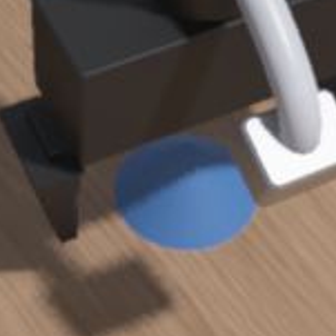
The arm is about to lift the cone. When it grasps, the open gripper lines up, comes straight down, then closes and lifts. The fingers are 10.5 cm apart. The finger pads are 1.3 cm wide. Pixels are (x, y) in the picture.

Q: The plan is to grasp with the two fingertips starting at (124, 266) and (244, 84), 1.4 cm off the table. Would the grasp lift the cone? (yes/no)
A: no
